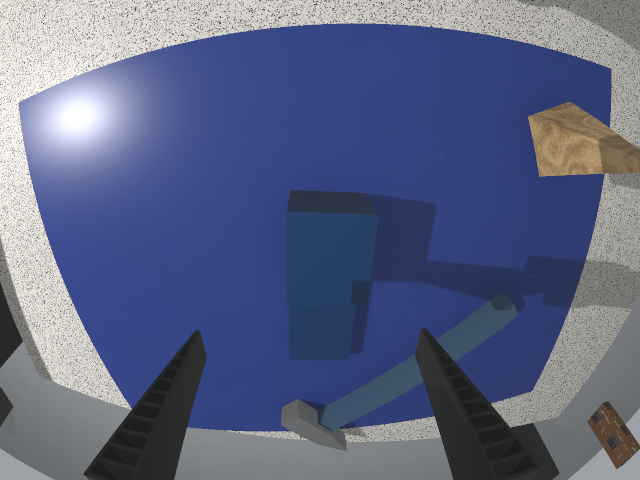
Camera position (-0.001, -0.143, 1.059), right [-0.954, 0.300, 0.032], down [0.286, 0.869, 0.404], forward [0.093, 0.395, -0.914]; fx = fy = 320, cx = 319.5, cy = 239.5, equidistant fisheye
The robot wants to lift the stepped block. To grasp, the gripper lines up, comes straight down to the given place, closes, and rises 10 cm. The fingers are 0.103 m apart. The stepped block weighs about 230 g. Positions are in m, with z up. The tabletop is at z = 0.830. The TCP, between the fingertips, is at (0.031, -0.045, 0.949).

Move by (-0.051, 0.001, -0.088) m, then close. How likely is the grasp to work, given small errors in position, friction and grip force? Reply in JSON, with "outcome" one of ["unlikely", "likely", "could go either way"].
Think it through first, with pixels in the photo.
Open fingertips: (305, 240) and (448, 239)
Their height above the table: 0.032 m
Way in: a finger hits the stepped block at (301, 239).
Answer: {"outcome": "unlikely"}

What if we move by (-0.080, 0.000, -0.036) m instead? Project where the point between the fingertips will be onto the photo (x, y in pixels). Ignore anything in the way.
(447, 261)

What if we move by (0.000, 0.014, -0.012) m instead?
(319, 349)

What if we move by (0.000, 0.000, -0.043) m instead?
(310, 296)

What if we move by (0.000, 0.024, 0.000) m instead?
(325, 379)

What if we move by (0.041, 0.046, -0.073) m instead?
(277, 335)

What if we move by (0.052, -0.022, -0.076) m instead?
(226, 262)

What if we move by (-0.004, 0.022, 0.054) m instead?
(341, 470)

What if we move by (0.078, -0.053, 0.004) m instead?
(114, 298)
